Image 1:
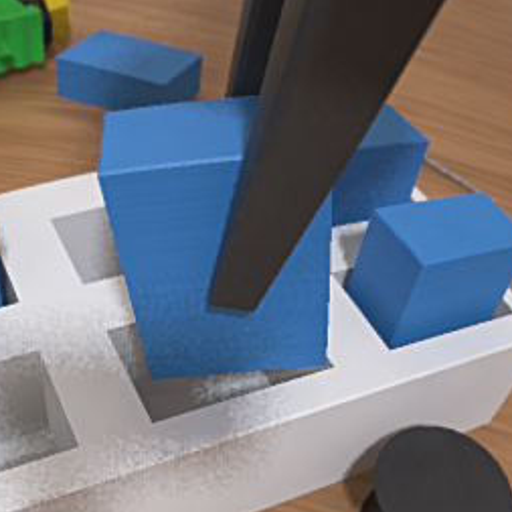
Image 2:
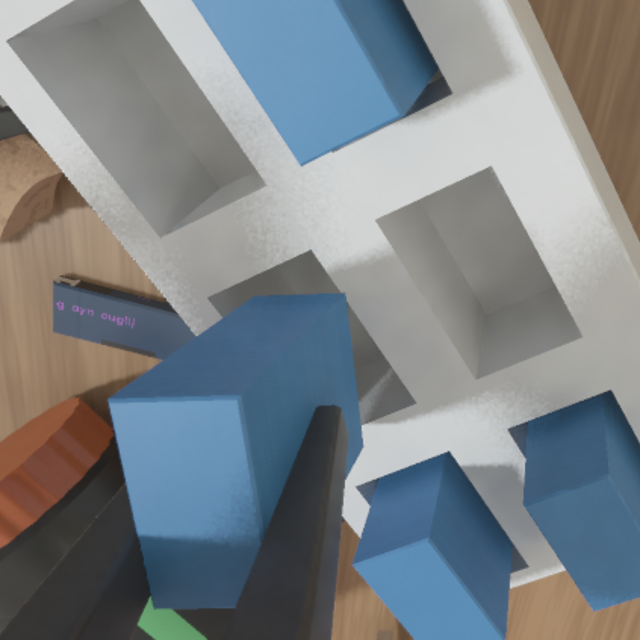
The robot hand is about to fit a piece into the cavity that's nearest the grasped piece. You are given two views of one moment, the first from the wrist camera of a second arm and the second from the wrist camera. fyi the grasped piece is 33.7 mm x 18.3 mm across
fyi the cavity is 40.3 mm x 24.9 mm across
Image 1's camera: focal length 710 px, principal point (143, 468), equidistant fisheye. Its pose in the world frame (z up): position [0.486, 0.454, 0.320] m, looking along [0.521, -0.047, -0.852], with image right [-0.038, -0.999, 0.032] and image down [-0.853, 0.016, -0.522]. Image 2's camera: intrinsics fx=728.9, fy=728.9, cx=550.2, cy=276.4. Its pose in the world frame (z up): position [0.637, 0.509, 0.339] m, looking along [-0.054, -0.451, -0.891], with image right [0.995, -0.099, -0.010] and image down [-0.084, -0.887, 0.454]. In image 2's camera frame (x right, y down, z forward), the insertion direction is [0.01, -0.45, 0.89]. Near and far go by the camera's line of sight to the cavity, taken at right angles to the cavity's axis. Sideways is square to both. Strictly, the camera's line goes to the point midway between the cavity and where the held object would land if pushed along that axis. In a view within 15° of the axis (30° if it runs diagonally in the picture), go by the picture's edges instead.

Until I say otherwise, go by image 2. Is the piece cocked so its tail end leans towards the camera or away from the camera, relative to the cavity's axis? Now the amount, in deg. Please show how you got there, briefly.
If it were straight, the piece would be seen about 39° from end-on
It's seen about 30° from end-on
Its tail end leans 39 - 30 = 9° towards the camera, so its leading end points away from the camera
=> Towards, 9°
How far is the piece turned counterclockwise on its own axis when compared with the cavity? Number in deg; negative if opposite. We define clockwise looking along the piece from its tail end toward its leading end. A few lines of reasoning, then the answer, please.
Across its leading end, its midline runs from (269, 373) to (353, 371)
Matched to the cavity, that would run from (275, 389) to (348, 355)
So it's rolled about 23° clockwise
=> -23
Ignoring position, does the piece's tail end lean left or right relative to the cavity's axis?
Left
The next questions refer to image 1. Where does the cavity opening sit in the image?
(220, 347)
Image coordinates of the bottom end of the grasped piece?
(235, 338)
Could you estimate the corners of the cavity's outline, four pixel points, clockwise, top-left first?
(105, 330), (277, 285), (334, 367), (152, 423)
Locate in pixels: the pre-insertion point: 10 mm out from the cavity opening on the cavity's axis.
(226, 313)
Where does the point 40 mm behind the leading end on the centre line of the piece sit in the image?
(216, 173)
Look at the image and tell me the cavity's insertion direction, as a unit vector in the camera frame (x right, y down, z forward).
[-0.03, 0.52, 0.85]
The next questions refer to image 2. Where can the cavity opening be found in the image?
(315, 352)
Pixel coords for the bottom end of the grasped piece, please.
(311, 372)
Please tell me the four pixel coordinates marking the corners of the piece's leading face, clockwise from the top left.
(257, 297), (344, 294), (361, 443), (280, 445)
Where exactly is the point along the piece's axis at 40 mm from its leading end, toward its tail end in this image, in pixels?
(222, 476)
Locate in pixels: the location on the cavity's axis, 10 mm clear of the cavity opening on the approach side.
(300, 380)
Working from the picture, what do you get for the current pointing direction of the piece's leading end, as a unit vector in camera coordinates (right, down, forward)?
[0.02, -0.27, 0.96]
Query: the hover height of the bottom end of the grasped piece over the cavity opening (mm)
3.5 mm
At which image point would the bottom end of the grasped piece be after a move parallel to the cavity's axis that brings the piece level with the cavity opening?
(316, 363)
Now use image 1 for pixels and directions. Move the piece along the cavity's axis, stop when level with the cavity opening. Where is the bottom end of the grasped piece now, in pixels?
(233, 349)
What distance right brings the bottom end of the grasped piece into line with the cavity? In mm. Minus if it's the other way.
-2.6
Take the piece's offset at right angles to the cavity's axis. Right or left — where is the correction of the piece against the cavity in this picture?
Left
